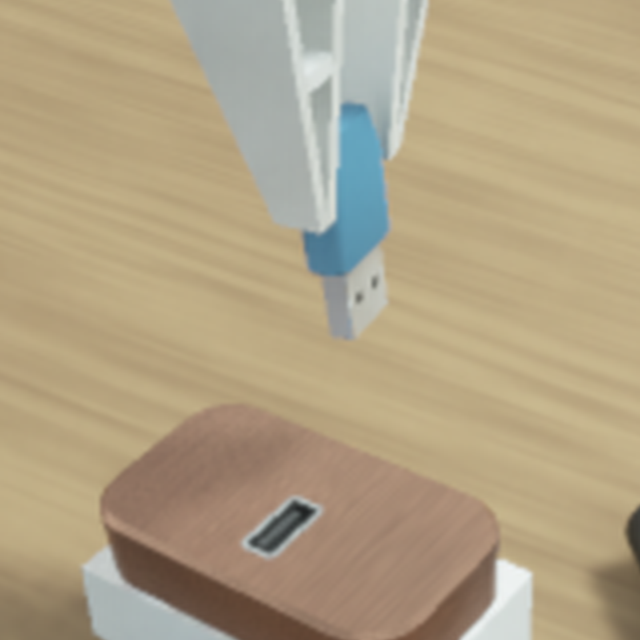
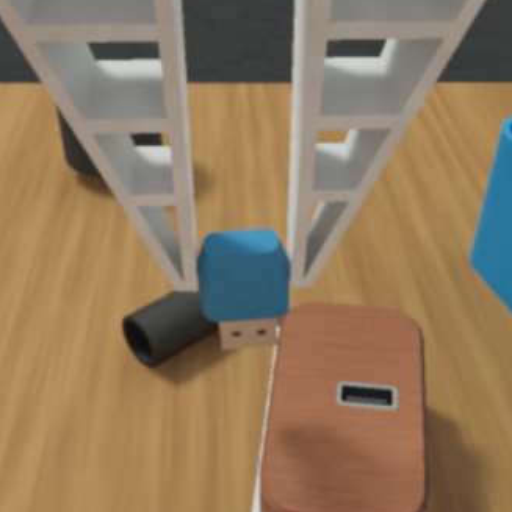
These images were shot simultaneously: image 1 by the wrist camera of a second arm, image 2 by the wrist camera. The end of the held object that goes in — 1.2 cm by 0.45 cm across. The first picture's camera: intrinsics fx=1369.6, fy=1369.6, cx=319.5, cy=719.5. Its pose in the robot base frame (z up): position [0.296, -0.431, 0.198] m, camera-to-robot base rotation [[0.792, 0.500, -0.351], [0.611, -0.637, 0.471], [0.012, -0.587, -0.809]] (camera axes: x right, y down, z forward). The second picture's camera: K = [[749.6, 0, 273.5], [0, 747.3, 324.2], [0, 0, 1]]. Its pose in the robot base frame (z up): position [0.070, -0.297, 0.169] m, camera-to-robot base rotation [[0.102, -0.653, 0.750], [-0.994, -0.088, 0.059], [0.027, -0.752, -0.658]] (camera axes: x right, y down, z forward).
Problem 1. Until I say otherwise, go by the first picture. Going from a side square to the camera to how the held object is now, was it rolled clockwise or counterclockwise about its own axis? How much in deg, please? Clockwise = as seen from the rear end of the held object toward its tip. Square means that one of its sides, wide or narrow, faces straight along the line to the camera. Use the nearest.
31.3° clockwise
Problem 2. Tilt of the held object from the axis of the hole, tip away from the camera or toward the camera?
toward
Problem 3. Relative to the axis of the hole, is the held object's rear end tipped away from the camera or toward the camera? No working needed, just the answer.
away
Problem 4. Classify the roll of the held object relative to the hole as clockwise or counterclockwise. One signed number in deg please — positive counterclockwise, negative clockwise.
9.8
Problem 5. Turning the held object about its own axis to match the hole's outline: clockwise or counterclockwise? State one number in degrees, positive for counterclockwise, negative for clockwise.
-9.8
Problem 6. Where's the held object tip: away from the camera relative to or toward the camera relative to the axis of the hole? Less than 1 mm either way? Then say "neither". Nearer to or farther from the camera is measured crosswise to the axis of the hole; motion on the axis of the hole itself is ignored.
away
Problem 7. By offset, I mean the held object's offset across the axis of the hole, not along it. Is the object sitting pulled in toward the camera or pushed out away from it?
Pushed out away from the camera, 23.1 mm.
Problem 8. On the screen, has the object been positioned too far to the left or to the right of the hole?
It has been positioned too far to the right.
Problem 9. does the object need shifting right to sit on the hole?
no
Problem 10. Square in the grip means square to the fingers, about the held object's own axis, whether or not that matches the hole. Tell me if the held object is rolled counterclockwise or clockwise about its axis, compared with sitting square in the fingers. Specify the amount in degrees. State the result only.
0.2° counterclockwise
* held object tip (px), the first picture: [359, 320]
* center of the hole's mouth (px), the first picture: [282, 526]
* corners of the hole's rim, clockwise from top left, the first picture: [245, 543], [294, 499], [319, 510], [270, 555]
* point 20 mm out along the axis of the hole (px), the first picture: [267, 426]
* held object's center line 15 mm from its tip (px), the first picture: [347, 232]
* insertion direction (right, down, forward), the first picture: [0.09, 0.65, 0.76]
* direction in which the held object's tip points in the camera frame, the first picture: [0.14, 0.70, 0.70]
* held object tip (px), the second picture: [249, 339]
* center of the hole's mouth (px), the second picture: [367, 395]
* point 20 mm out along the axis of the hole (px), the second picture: [376, 342]
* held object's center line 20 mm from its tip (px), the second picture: [244, 282]
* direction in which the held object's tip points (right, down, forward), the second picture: [0.03, 0.59, 0.81]
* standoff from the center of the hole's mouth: 0.0213 m
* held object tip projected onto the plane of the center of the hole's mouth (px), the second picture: [250, 396]
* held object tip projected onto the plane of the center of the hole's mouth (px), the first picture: [368, 427]
